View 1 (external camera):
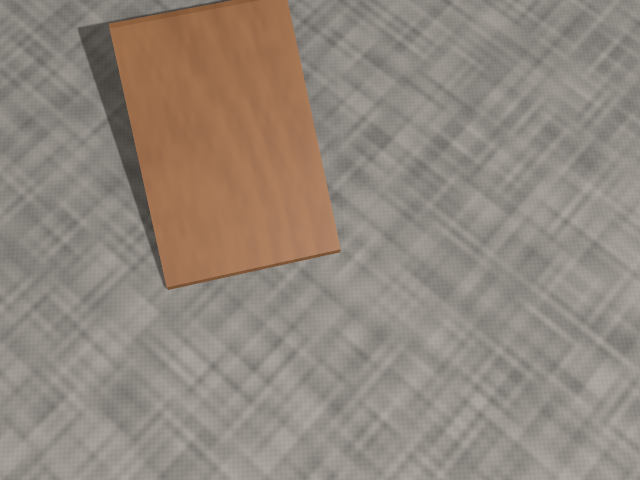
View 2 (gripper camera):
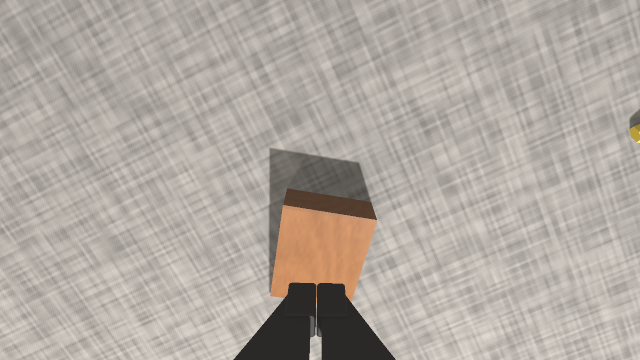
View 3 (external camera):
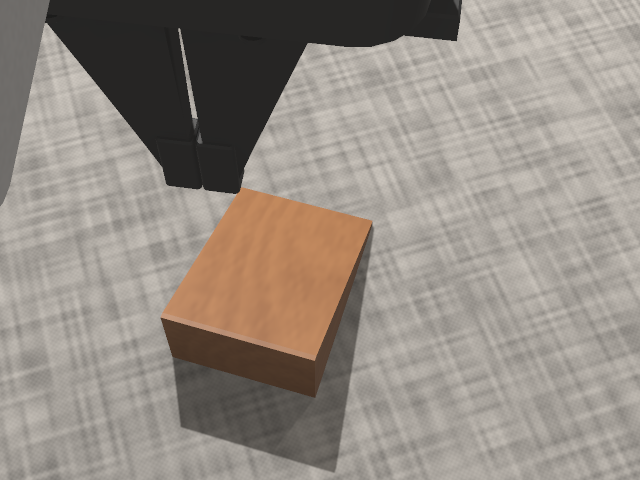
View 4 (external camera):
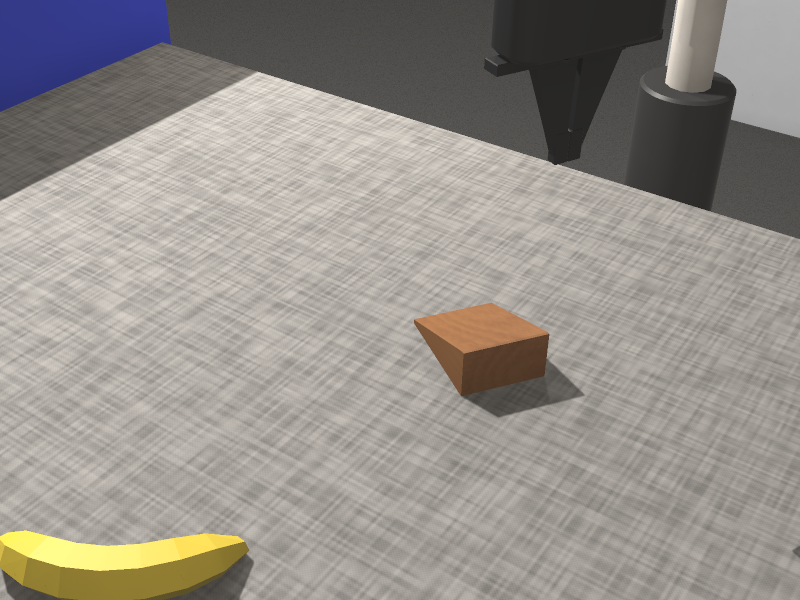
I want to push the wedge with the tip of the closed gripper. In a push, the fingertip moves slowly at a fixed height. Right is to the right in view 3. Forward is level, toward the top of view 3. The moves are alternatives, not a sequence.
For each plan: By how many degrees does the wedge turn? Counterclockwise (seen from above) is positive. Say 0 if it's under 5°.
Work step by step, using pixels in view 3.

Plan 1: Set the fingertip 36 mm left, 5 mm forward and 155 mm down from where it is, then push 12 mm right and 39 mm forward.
Center of mass: [265, 298]
Path: [148, 411] to [189, 313]
Looking along the push, its line passes 25 mm left of the center of mass.
Pushing on the left turns it clockwise.
Answer: -11

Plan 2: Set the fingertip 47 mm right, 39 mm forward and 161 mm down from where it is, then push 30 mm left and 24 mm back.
Center of mass: [265, 298]
Path: [375, 334] to [295, 393]
Looking along the push, its line passes 37 mm left of the center of mass.
Pushing on the left turns it clockwise.
Answer: -24

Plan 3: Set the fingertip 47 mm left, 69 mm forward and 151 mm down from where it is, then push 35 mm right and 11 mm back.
Center of mass: [265, 298]
Path: [134, 253] to [222, 277]
The line of the push goes through the center of mass.
That leaves almost no lever to turn it.
Answer: 0

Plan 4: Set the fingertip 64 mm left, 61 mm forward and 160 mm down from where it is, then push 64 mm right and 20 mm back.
Center of mass: [265, 298]
Path: [93, 282] to [254, 327]
Looking along the push, its line passes 12 mm right of the center of mass.
Pushing on the right turns it counterclockwise.
Answer: 31

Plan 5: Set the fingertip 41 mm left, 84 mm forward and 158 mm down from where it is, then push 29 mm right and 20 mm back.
Center of mass: [265, 298]
Path: [154, 229] to [224, 272]
The line of the push goes through the center of mass.
That leaves almost no lever to turn it.
Answer: 0

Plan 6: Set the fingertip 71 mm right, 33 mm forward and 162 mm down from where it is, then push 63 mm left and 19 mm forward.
Center of mass: [265, 298]
Path: [438, 349] to [273, 304]
Looking along the push, its line passes 1 mm right of the center of mass.
That leaves almost no lever to turn it.
Answer: 0
